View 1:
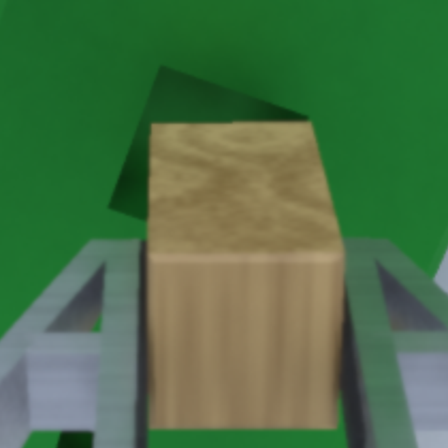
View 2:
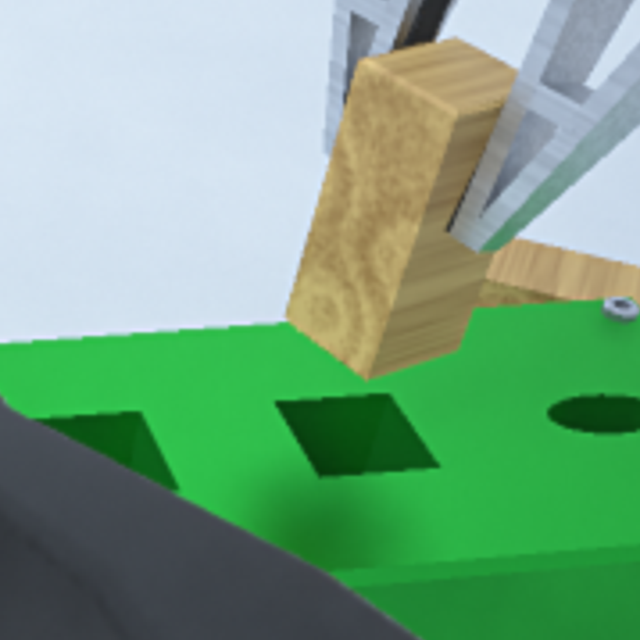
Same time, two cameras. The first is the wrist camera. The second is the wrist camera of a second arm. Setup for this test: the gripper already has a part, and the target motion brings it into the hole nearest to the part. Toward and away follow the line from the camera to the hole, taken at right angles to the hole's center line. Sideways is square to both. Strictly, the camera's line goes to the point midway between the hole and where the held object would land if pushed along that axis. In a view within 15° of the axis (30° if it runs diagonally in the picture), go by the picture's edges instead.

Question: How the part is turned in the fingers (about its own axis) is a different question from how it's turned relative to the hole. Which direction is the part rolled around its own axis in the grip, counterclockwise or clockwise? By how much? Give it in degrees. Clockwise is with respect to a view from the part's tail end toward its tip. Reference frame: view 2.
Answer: 0°
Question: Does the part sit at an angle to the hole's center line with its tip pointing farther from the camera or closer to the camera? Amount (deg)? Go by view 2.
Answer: 1° closer
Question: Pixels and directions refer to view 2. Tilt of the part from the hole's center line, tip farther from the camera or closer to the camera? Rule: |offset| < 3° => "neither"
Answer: neither
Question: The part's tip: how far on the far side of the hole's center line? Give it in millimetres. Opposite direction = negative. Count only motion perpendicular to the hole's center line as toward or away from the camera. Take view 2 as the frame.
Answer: 0.5
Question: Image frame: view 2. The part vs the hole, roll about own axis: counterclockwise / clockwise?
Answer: counterclockwise
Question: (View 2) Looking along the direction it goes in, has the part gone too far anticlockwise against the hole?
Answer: Yes
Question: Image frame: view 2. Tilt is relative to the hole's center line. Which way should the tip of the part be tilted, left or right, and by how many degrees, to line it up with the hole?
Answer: Right, 2 degrees
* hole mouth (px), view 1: x=206, y=163
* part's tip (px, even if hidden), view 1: x=229, y=196
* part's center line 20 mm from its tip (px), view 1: x=237, y=270
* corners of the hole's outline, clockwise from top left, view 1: x=160, y=64, x=309, y=116, x=251, y=257, x=107, y=208
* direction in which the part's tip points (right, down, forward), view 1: [0.07, -0.41, 0.91]
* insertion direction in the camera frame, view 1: [0.06, -0.38, 0.92]
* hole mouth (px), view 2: x=355, y=433
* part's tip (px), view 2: x=368, y=337
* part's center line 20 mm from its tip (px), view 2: x=414, y=199
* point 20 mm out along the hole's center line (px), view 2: x=393, y=308
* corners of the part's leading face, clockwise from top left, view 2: x=288, y=322, x=371, y=297, x=450, y=353, x=366, y=380
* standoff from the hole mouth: 14.8 mm
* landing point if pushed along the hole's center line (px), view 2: x=341, y=428
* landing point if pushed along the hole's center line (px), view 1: x=223, y=155
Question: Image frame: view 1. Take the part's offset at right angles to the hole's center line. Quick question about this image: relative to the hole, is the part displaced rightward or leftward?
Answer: It's displaced rightward.
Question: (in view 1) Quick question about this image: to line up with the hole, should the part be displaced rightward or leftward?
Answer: It should be displaced leftward.
